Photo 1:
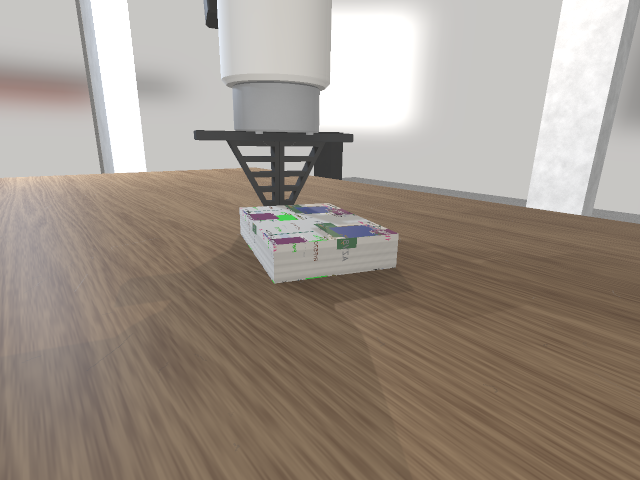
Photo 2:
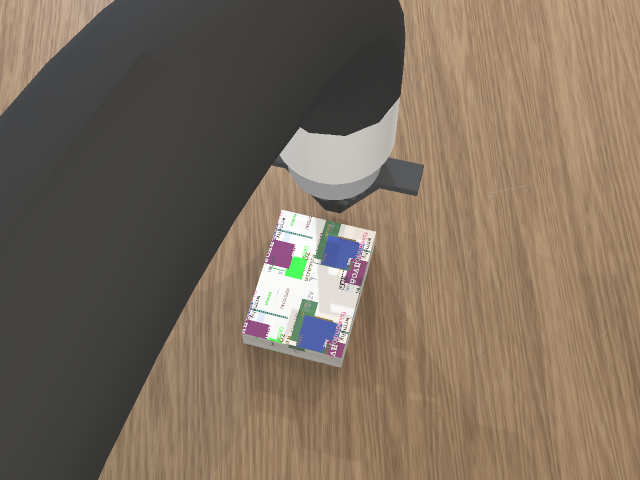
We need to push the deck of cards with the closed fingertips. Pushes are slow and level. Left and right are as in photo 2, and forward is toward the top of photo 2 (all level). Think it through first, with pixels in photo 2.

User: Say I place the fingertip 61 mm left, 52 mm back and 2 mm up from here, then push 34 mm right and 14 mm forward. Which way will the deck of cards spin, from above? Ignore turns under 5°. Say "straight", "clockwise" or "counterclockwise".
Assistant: Center of mass: (310, 286)
Path: (240, 277) to (292, 258)
Looking along the push, its line passes 24 mm left of the center of mass.
Pushing on the left turns it clockwise.
Answer: clockwise
